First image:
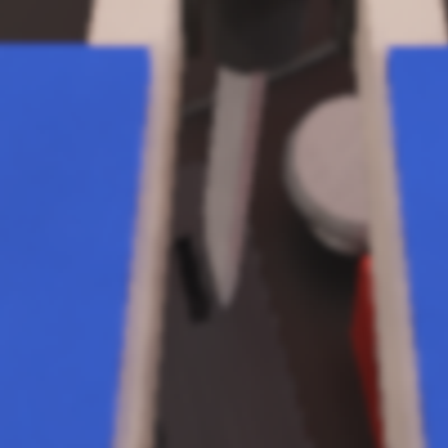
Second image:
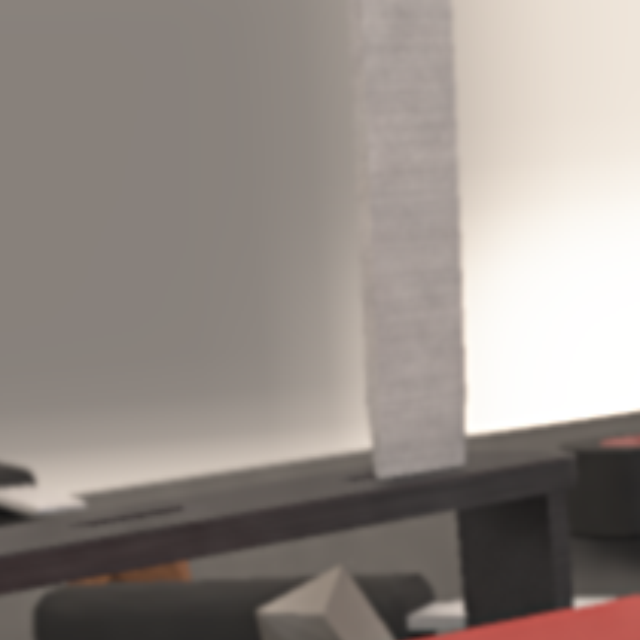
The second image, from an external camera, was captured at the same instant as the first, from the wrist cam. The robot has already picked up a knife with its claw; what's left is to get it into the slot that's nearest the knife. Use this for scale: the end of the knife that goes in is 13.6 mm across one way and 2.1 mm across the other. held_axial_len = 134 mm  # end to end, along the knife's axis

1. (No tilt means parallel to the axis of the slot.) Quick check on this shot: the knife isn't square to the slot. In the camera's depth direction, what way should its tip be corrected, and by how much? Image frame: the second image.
Toward the camera, 2°
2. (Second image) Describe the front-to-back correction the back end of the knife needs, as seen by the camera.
Leaning away from the camera
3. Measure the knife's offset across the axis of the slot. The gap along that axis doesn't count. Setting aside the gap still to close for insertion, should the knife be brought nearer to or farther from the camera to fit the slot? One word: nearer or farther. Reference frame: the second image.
farther
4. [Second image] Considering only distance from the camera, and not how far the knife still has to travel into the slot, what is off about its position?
It is too close to the camera
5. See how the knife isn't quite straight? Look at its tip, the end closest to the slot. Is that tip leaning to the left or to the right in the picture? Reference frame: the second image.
Left
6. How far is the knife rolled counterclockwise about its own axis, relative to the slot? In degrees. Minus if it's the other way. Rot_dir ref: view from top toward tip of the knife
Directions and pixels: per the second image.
-1
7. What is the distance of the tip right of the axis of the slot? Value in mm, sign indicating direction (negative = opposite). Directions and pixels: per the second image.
3
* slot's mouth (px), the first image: x=192, y=277
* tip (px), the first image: x=216, y=269
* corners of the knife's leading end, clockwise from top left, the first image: x=205, y=235, x=211, y=234, x=228, y=305, x=222, y=306
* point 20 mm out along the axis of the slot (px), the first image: x=192, y=213
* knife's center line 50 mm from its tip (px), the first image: x=239, y=91
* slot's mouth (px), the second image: x=393, y=472
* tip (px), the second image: x=420, y=470
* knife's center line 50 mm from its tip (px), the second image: x=401, y=25
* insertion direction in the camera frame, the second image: [0.08, 1.00, 0.04]
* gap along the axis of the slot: 0 mm
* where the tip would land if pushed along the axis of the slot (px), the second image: x=420, y=472
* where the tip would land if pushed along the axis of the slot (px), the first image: x=216, y=270
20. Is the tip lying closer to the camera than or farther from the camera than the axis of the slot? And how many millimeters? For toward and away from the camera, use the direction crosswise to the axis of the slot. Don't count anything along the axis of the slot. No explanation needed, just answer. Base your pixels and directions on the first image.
farther, 1 mm
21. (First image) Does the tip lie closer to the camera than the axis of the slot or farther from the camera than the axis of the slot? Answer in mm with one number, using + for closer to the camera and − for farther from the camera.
-1
